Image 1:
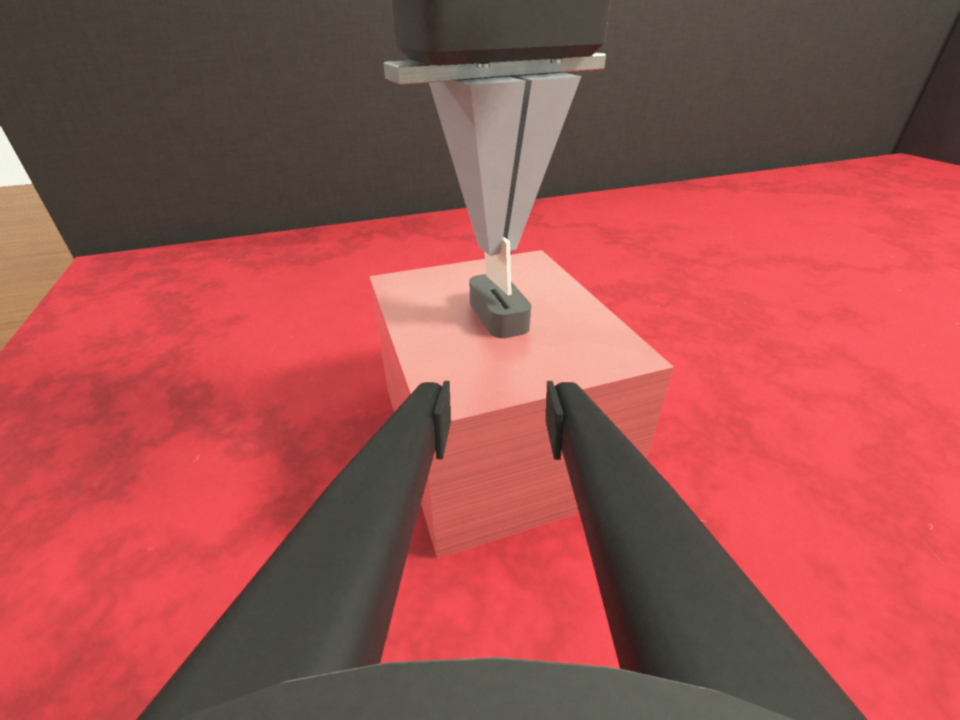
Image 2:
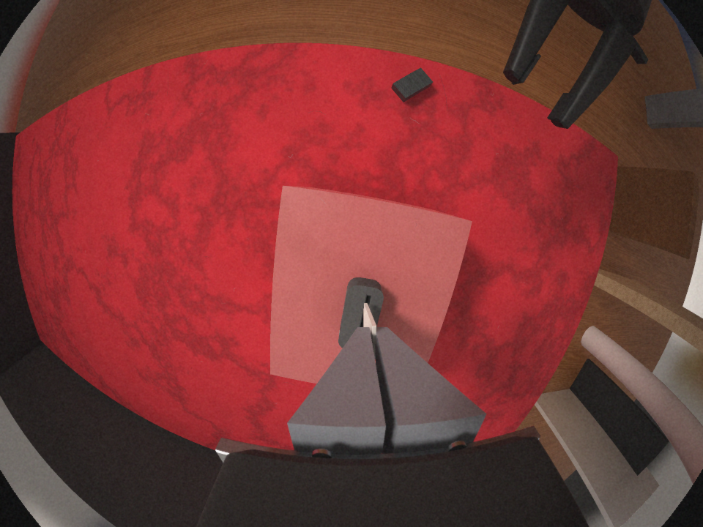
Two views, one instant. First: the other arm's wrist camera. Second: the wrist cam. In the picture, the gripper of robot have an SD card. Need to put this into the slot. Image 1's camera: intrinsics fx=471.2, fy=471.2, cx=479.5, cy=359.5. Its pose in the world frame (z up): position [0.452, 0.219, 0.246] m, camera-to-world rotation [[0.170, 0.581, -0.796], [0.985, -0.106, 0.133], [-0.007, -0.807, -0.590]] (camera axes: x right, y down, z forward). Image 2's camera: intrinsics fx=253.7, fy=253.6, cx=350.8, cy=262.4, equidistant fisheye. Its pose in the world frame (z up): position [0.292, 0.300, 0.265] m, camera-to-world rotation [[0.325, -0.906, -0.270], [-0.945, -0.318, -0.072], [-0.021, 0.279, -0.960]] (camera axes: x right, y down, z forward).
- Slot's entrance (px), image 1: [499, 297]
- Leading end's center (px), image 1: [498, 284]
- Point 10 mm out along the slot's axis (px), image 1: [499, 281]
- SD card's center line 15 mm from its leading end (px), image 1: [497, 261]
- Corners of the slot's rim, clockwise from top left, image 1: [489, 288], [493, 288], [509, 307], [505, 308]
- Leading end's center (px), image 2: [365, 320]
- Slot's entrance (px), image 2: [365, 312]
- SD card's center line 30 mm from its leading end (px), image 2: [373, 344]
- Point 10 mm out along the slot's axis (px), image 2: [365, 320]
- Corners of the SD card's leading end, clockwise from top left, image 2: [363, 303], [367, 302], [366, 337], [363, 337]
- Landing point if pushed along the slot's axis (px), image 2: [364, 315]
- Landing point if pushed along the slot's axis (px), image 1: [498, 296]
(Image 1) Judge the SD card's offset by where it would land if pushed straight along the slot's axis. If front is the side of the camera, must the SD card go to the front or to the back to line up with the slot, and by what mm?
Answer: To the front, 1.6 mm.
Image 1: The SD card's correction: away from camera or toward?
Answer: Toward the camera.
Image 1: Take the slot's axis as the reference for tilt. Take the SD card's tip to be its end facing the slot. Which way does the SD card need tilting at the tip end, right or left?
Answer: Left
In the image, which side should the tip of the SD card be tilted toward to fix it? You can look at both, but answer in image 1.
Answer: Left
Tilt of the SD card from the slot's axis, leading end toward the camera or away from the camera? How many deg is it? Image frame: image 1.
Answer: Away, 6.6 degrees
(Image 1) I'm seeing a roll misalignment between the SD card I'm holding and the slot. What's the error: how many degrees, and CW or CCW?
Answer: 9.8° CCW
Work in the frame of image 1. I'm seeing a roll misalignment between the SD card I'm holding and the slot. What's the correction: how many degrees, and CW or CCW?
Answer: 9.8° CW
